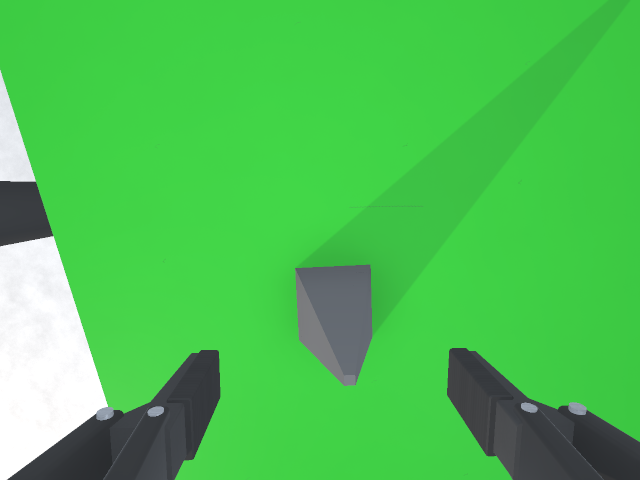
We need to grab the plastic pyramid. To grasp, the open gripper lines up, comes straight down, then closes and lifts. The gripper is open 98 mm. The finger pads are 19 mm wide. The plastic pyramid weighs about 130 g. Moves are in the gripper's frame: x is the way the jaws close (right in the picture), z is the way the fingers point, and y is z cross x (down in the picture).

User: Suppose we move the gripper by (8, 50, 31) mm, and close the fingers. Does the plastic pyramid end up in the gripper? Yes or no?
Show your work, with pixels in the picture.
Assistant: Open fingertips: (253, 435) and (438, 432)
Their height above the table: 96 mm
Way in: clear.
Between the pads: nothing. They close 25 mm to the side of it.
Answer: No
